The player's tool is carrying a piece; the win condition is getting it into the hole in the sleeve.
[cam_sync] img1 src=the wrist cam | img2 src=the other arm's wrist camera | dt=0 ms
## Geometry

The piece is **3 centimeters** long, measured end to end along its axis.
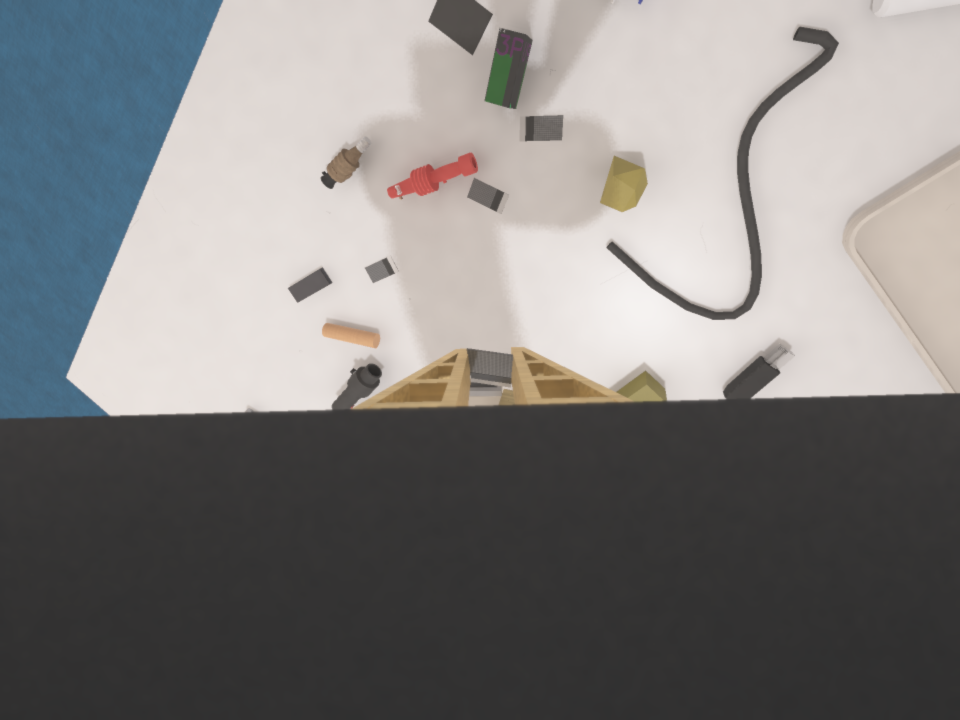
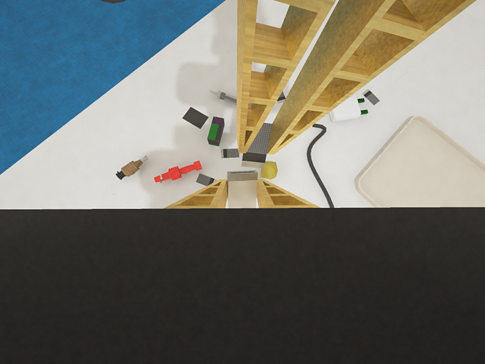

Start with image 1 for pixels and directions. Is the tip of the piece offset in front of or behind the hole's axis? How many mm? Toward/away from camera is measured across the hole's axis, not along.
In front, 3.3 mm
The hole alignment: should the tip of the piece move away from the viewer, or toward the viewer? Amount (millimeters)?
Away, 3.3 mm
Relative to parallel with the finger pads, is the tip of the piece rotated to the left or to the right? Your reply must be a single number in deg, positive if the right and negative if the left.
0
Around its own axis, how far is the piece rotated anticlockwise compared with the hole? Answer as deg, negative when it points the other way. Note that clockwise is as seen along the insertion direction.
-7
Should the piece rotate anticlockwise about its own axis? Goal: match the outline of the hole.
Yes
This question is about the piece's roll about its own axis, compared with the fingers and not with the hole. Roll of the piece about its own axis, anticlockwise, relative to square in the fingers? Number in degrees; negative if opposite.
-11
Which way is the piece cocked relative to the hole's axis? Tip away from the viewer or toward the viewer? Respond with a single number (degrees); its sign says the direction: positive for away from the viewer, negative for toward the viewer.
6
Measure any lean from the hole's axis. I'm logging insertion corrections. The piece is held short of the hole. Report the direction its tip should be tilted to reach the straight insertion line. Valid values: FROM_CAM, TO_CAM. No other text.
TO_CAM
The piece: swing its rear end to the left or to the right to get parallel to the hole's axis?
Left
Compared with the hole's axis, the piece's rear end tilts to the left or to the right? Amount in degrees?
Right, 4 degrees
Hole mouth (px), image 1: (475, 384)
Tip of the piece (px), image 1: (491, 383)
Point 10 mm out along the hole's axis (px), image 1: (471, 373)
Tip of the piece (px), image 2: (252, 167)
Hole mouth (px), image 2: (242, 172)
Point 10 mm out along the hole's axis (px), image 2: (242, 157)
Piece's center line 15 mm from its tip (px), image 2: (256, 145)
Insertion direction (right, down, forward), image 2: [-0.03, 0.93, 0.37]
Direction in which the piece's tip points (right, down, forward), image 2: [-0.14, 0.90, 0.42]
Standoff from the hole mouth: 3.8 mm
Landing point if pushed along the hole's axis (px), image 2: (252, 172)
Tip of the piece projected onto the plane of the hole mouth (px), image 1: (492, 387)
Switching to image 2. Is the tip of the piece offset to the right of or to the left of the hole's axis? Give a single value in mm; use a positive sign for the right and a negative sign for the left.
6.8
